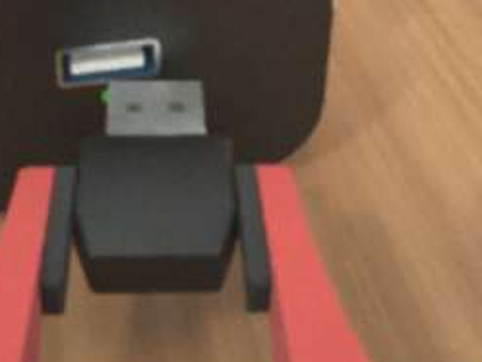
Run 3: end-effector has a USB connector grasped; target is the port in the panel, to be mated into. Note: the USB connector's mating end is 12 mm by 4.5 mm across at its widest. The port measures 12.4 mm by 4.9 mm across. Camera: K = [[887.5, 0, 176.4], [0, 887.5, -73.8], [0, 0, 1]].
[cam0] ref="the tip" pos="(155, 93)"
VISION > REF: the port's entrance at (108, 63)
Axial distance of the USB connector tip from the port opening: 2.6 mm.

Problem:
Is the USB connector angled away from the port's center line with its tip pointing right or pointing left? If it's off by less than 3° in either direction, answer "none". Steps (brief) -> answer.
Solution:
Tip at (155, 93)
20 mm back along its center line: (155, 204)
If it were straight, that would be at (189, 202)
The difference has a component of 33.1 px left
At about 8.93 px/mm, that's 33.1 / 8.93 = 3.7 mm
Its back end leans asin(3.7 / 20) = 11° that way, so its tip points right
Answer: right

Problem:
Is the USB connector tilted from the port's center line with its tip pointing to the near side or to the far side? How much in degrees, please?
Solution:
2° to the far side

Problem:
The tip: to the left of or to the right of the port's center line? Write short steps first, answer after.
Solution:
Tip at (155, 93), port at (108, 63)
Gap along the axis ≈ 2.6 mm
Pushed straight in, it lands at (151, 82)
Its miss has a component of 36.5 px right
Scale that way ≈ 7.55 px/mm
Offset = 36.5 / 7.55 = 4.8 mm
Answer: right

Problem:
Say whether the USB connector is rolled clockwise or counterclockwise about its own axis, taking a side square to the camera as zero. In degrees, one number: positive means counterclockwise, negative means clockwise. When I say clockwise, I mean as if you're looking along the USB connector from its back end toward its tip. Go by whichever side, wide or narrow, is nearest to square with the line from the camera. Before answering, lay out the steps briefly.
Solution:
Across its tip, its midline runs from (110, 94) to (200, 93)
Square to the camera, that would run from (110, 94) to (200, 93)
So it's rolled about 0°
Answer: 0

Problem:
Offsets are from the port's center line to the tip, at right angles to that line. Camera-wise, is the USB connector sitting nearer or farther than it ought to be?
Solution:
farther

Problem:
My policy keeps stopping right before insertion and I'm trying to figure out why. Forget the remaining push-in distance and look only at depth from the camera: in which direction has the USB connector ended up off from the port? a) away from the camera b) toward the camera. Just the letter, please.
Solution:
a
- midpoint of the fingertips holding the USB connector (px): (155, 179)
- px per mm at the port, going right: 7.7
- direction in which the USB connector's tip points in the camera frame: [-0.02, -0.45, 0.89]
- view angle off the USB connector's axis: 38°
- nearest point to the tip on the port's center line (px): (111, 74)
